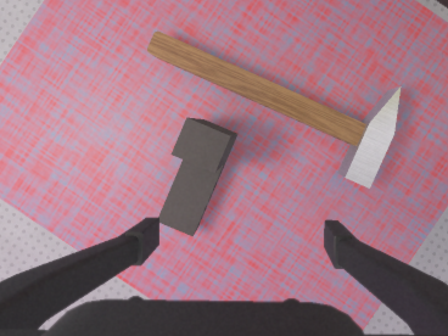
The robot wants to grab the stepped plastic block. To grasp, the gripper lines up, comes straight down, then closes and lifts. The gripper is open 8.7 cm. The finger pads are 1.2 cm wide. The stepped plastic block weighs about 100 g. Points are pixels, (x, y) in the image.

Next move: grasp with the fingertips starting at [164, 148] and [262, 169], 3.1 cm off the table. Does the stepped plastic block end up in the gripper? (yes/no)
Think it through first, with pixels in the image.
Way in: clear.
The fingers overlap it by 3.1 cm from their tips.
Width at the pads: 3.8 cm
Once gripped, the pads press on it about 5° from head-on.
Weight: about 100 g
Center of mass: [201, 163], 0.8 cm horizontally from the middle of where it's gripped
The pads can hold that.
Answer: yes
